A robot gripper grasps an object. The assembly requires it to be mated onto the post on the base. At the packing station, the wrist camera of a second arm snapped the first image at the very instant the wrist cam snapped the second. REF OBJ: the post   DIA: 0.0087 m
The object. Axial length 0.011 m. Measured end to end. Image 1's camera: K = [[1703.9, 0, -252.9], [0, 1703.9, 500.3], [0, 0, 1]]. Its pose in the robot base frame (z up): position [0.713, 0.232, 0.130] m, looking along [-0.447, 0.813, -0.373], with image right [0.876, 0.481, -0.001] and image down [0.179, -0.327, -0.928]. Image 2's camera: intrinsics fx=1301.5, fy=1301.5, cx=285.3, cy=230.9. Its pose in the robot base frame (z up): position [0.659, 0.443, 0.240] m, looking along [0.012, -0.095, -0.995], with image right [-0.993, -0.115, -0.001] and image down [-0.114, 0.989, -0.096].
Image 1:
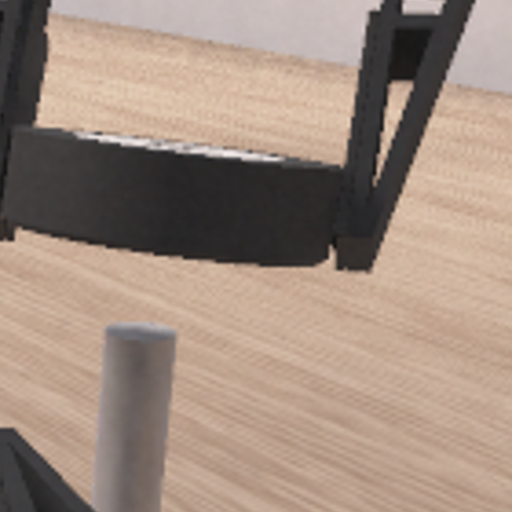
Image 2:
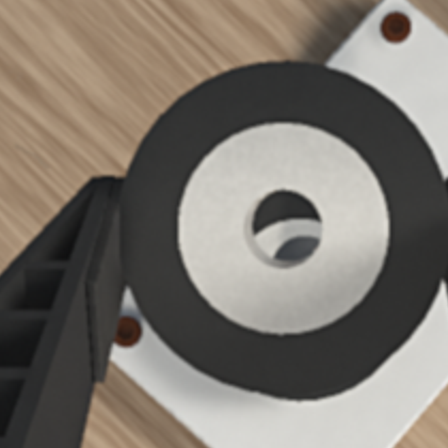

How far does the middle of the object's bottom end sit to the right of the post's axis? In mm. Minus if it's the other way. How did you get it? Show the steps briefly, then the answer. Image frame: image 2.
Lower end at (288, 224), post at (304, 268)
Gap along the axis ≈ 12.4 mm
Pushed straight on, it lands at (288, 234)
Its miss has a component of 15.9 px to the left
Scale that way ≈ 7.68 px/mm
Offset = 15.9 / 7.68 = 2.1 mm
So: -2.1

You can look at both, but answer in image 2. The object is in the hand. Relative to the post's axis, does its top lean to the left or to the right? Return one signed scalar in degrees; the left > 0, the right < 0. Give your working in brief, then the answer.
Lower end at (288, 224)
10 mm back along its center line: (283, 228)
If it were straight, that would be at (288, 215)
The difference has a component of 5.5 px to the left
At about 8.84 px/mm, that's 5.5 / 8.84 = 0.6 mm
Its top leans asin(0.6 / 10) = 3° that way, so its lower end points to the right
So: 3

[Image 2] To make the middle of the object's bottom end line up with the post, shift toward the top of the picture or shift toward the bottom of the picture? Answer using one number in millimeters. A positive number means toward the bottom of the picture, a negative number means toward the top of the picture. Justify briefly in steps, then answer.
Lower end at (288, 224), post at (304, 268)
Gap along the axis ≈ 12.4 mm
Pushed straight on, it lands at (288, 234)
Its miss has a component of 34.2 px toward the top of the picture
Scale that way ≈ 7.66 px/mm
Offset = 34.2 / 7.66 = 4.5 mm
So: 4.5

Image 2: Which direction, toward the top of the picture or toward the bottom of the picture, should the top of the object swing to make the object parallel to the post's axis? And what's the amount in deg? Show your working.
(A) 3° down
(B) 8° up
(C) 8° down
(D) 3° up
Lower end at (288, 224)
10 mm back along its center line: (283, 228)
If it were straight, that would be at (288, 215)
The difference has a component of 12.7 px toward the bottom of the picture
At about 8.79 px/mm, that's 12.7 / 8.79 = 1.4 mm
Its top leans asin(1.4 / 10) = 8° that way, so its lower end points toward the top of the picture
So: B
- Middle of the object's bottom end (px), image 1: (160, 240)
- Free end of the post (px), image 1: (140, 331)
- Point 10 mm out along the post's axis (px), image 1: (147, 250)
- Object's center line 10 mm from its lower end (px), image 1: (175, 153)
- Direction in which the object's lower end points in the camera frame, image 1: [-0.11, 0.96, 0.27]
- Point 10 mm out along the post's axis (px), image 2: (305, 263)
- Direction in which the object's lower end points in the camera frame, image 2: [0.06, -0.05, 1.00]
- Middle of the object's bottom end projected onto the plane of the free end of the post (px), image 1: (151, 342)

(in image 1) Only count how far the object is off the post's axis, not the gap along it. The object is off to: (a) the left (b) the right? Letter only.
b

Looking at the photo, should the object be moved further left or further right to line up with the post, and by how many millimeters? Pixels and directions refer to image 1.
Further left, 1.4 mm
